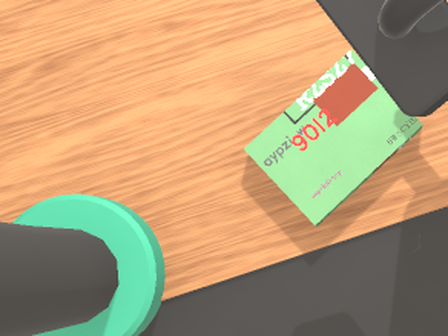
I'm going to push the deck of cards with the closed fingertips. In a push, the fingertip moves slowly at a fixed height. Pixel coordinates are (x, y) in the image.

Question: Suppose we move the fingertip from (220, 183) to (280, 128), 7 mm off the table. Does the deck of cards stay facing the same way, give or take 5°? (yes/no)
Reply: no
